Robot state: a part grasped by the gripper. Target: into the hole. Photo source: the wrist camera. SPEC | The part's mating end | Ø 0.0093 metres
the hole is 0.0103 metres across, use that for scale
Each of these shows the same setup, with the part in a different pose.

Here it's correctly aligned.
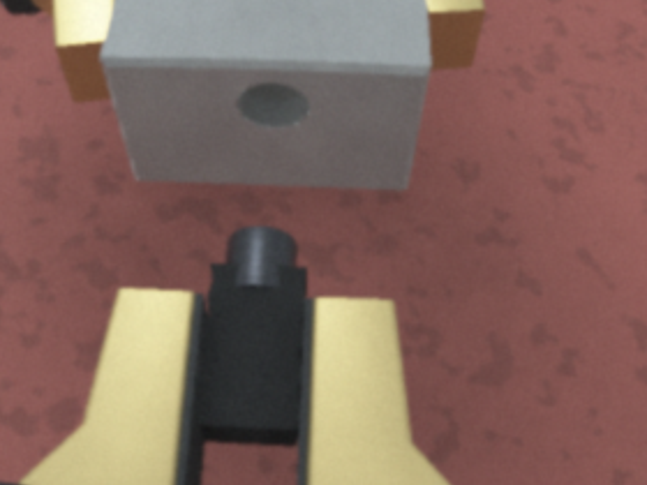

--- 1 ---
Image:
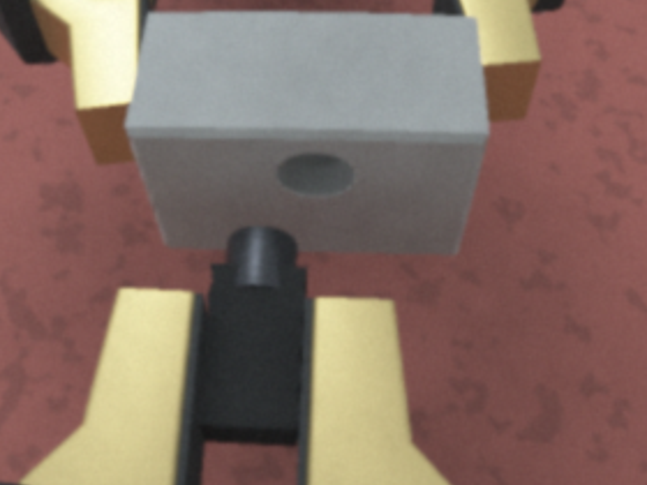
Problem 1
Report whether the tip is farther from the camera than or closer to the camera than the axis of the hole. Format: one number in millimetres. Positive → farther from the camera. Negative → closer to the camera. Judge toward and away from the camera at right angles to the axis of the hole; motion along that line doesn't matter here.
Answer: +3.4

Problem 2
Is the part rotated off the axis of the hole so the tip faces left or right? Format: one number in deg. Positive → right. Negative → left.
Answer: 0.0

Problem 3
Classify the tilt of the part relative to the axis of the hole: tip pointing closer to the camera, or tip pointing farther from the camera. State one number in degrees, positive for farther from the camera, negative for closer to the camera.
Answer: 0.0

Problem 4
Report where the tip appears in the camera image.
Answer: (262, 242)

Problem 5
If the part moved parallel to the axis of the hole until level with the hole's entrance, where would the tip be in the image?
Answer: (266, 187)

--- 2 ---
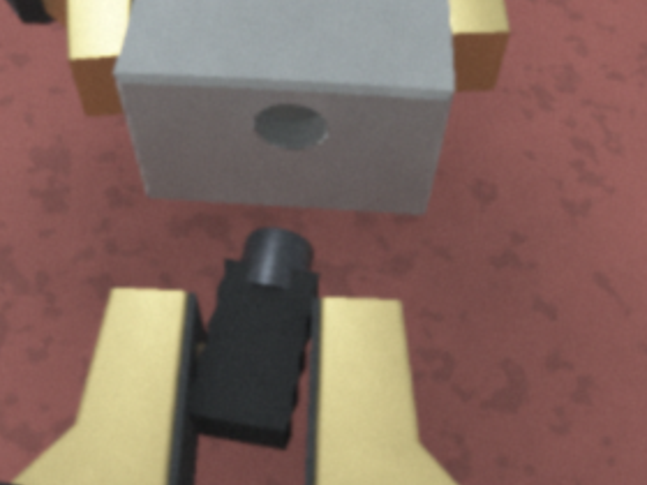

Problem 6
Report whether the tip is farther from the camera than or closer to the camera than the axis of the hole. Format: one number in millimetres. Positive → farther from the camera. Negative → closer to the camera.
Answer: +1.6

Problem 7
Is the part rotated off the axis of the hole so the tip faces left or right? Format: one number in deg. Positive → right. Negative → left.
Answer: +6.2

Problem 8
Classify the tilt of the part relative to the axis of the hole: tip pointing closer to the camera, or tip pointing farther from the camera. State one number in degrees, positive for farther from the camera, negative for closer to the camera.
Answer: +1.7

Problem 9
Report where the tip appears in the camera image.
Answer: (280, 245)

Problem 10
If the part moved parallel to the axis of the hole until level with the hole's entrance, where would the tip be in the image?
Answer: (290, 134)

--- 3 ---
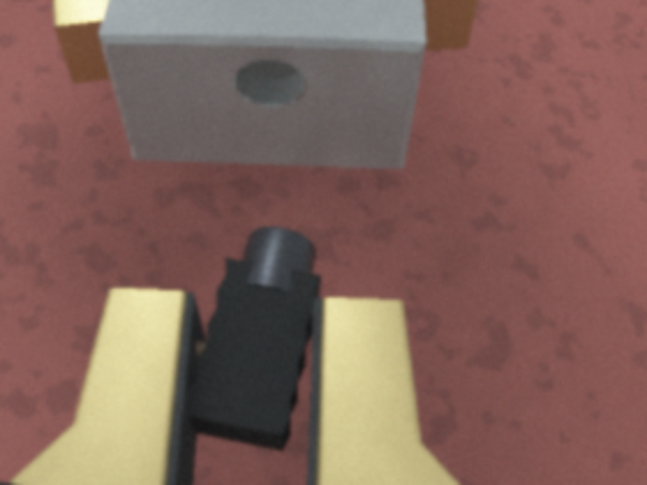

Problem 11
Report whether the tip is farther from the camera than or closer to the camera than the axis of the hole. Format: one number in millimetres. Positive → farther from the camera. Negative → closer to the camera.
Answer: +0.7

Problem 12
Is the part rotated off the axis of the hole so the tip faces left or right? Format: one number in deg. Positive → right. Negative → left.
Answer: +9.0

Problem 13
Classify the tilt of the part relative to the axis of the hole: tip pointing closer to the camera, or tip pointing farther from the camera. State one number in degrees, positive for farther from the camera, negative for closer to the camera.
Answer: -0.8

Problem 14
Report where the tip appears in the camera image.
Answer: (282, 244)

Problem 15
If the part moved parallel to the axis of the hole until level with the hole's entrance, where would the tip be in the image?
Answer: (292, 88)

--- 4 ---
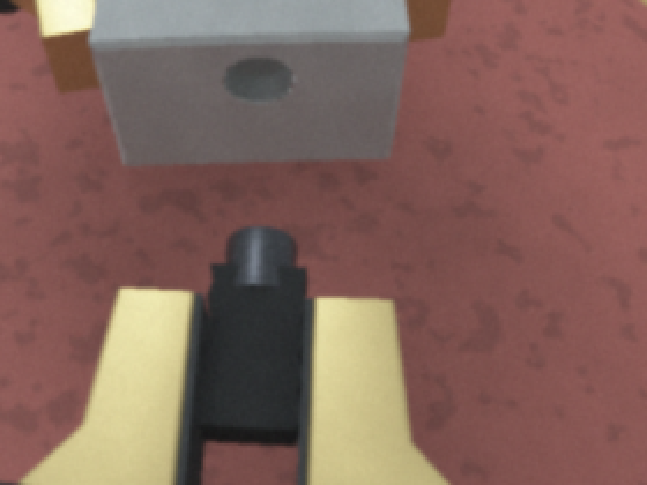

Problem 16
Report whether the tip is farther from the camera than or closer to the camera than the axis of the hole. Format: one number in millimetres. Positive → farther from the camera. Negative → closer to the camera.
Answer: -0.4

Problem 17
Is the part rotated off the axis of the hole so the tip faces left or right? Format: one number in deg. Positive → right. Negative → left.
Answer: +4.5

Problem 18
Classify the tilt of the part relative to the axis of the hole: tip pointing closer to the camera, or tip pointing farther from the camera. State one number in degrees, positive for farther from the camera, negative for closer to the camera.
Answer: -0.7

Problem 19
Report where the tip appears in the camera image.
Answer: (262, 242)

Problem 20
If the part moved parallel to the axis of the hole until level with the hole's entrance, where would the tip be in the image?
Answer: (260, 79)

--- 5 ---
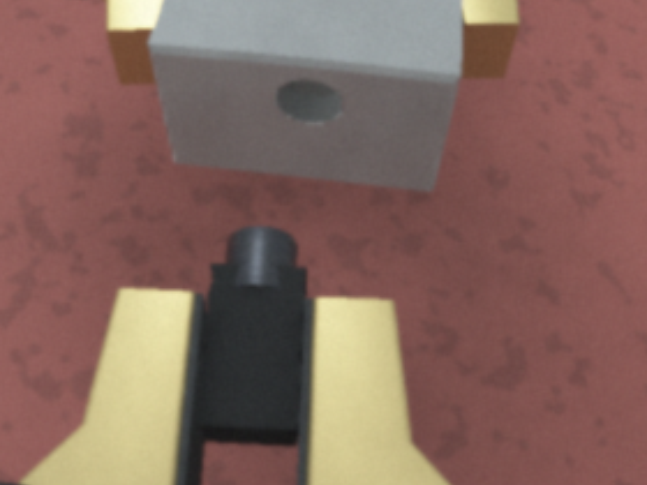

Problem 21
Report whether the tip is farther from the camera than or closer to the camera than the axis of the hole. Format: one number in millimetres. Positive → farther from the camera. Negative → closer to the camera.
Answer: -4.4

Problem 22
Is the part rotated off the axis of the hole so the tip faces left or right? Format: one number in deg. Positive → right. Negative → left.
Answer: -5.0

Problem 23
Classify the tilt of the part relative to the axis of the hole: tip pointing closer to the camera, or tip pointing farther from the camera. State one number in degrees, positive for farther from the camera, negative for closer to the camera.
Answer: +0.9

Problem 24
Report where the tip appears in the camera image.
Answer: (262, 242)

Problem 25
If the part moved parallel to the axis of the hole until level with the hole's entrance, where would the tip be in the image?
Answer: (291, 81)

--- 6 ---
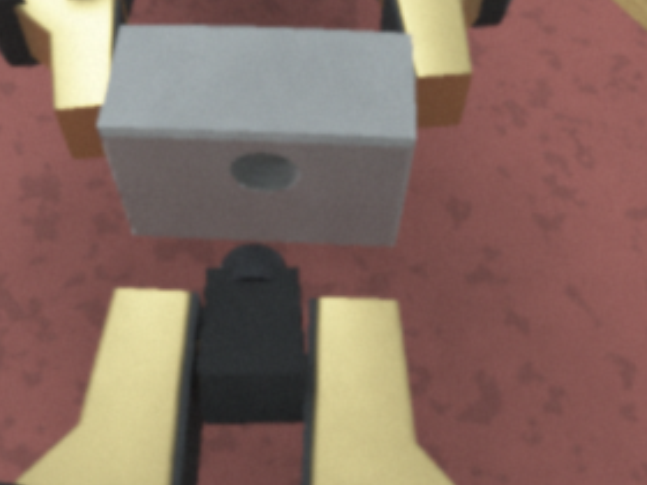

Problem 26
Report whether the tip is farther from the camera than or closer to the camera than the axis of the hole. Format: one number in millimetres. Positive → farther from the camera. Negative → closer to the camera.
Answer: -3.6

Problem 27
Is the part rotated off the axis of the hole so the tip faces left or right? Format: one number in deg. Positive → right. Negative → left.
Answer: -2.4

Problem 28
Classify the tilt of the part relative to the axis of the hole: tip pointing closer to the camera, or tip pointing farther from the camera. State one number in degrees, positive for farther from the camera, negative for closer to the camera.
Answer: +30.3

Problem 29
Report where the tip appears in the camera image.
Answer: (253, 271)

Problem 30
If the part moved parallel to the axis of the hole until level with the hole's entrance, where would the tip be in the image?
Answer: (263, 159)
